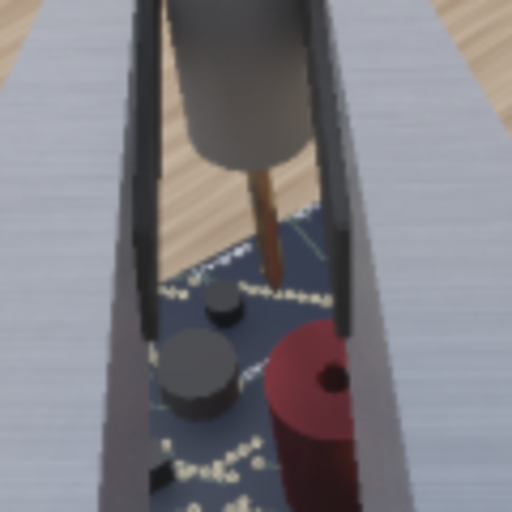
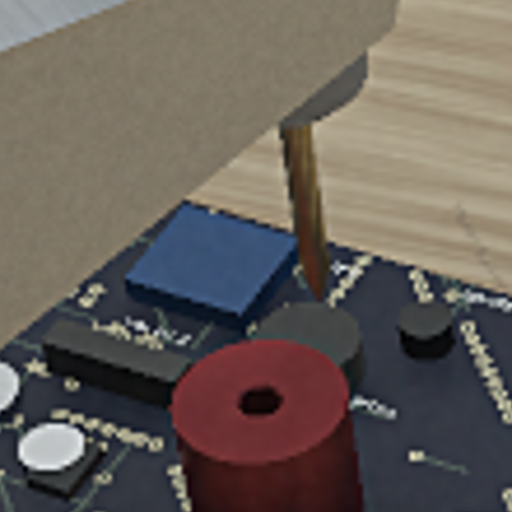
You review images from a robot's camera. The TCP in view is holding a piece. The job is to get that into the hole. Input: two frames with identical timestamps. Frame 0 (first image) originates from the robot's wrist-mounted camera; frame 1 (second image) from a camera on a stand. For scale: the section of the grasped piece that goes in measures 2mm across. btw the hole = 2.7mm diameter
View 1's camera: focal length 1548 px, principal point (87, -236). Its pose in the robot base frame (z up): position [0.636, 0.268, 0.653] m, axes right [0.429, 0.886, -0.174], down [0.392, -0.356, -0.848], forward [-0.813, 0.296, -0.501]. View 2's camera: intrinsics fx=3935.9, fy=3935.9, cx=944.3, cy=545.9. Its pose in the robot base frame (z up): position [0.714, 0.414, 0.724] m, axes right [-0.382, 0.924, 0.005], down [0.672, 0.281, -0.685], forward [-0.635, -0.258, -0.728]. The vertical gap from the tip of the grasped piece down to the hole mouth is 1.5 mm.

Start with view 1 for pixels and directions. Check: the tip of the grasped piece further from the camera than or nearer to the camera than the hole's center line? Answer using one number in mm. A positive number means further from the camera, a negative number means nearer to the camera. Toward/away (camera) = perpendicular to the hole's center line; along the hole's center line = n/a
7.7
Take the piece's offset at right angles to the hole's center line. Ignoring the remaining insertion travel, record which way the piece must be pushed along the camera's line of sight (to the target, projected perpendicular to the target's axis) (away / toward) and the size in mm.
Toward, 7.7 mm
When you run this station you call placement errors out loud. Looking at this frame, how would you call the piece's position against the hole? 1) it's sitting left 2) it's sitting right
1
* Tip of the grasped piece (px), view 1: (276, 294)
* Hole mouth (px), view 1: (334, 377)
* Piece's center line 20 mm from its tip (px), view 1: (250, 120)
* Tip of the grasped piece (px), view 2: (320, 300)
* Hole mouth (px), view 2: (259, 400)
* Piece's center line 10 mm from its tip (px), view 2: (303, 187)
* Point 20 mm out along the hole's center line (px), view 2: (219, 167)
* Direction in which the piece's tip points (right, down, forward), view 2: [-0.01, 0.68, 0.73]
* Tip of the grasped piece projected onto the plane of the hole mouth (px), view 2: (322, 317)
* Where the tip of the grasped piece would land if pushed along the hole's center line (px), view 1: (278, 306)
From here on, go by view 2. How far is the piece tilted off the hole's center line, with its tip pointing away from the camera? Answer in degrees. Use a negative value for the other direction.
0.6
